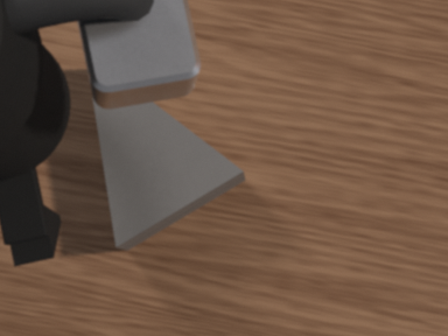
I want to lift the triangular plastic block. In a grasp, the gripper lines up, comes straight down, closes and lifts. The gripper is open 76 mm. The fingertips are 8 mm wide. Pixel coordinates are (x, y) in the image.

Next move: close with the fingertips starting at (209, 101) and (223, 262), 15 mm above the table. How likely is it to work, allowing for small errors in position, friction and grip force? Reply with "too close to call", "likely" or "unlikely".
too close to call
